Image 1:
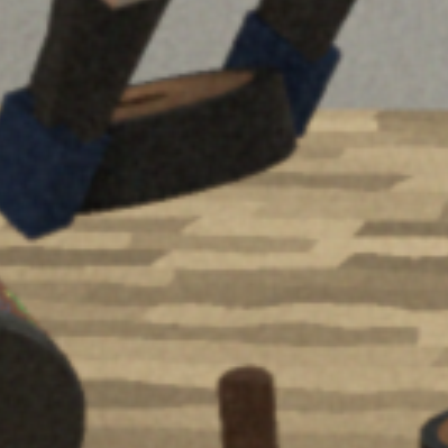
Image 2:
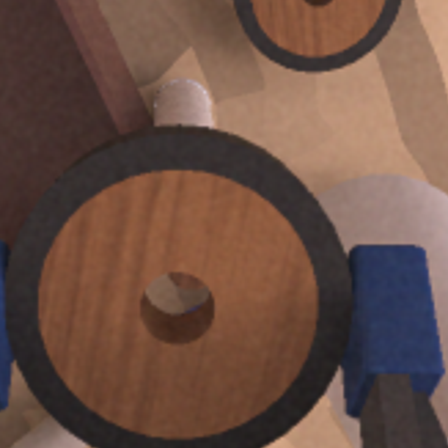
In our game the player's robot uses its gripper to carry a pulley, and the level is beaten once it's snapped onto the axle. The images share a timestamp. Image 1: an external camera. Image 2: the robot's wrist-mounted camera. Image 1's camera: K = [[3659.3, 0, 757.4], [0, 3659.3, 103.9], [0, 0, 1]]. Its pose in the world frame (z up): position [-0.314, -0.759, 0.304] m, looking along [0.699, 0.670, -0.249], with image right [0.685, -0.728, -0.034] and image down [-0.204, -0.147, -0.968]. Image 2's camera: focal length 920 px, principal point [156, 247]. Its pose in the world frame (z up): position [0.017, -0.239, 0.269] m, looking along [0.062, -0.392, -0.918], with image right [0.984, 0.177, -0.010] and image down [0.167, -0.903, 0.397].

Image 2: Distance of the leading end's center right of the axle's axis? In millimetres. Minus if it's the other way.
-2.4
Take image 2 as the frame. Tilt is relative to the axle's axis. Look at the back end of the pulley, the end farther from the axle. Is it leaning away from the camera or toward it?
Toward it
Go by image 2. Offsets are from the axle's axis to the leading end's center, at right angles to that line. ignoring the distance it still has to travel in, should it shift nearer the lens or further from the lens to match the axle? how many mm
further from the lens, 12.8 mm
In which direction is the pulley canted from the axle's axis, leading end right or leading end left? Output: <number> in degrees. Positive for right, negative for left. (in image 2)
+0.4
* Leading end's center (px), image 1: [159, 180]
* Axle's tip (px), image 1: [245, 373]
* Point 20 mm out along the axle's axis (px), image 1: [236, 254]
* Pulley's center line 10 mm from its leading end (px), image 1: [145, 120]
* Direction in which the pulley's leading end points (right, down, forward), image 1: [0.19, 0.97, 0.16]
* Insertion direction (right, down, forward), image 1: [0.03, 0.97, 0.25]
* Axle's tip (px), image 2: [191, 269]
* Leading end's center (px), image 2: [177, 281]
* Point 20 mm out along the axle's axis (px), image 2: [195, 321]
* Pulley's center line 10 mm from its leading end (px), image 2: [177, 301]
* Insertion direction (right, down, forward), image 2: [0.01, -0.40, 0.92]
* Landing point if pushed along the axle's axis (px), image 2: [175, 204]
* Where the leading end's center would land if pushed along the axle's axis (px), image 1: [173, 367]
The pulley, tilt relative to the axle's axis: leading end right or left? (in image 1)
Right
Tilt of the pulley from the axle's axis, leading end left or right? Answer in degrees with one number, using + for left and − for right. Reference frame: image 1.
-8.3
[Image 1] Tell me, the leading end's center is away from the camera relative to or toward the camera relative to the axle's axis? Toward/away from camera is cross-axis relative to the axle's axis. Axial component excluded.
Away
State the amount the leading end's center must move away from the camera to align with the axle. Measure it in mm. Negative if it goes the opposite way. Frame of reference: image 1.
-6.3
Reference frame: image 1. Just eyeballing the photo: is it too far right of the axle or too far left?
It's too far left.
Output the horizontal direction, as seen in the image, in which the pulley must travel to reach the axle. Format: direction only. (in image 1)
right
